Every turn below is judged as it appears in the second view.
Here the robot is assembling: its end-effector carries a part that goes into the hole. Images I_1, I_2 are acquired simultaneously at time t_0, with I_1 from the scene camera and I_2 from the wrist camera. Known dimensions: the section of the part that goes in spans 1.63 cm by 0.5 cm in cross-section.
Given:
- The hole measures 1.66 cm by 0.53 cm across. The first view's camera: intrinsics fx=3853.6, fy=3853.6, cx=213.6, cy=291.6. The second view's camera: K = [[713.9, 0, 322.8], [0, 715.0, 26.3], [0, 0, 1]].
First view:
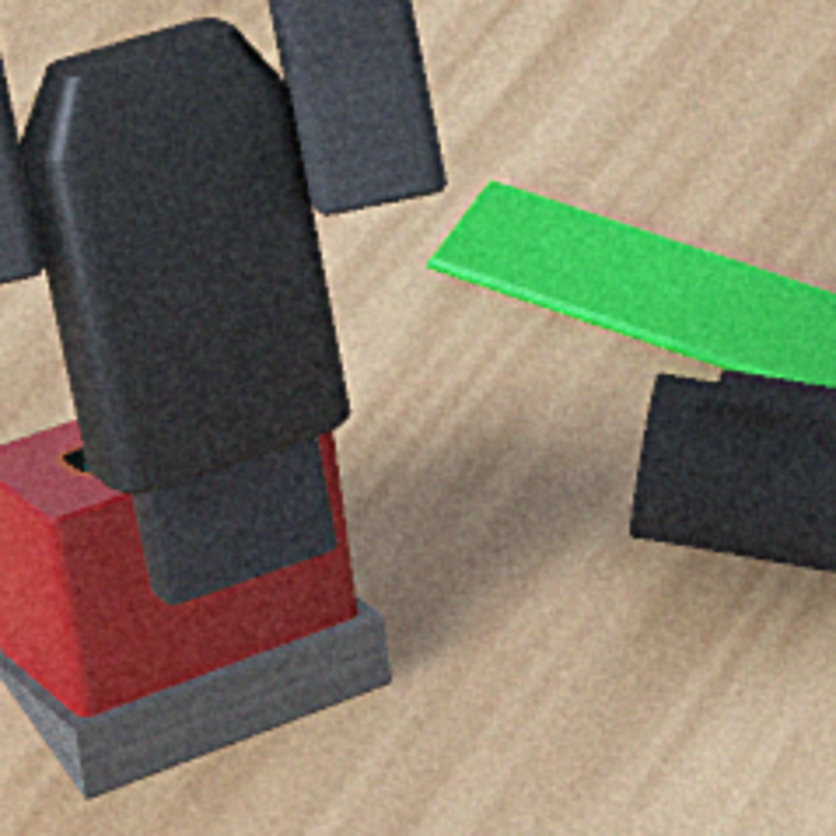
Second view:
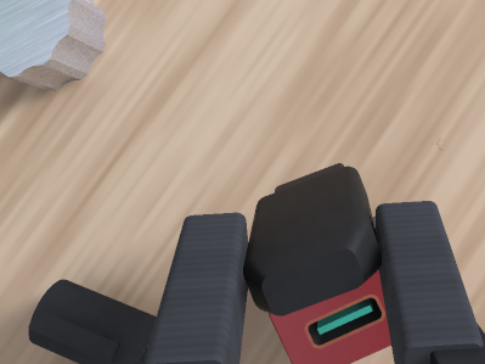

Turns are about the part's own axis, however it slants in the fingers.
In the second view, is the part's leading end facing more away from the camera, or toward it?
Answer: away
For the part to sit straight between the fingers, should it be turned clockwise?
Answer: yes
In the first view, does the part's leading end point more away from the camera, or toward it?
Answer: away
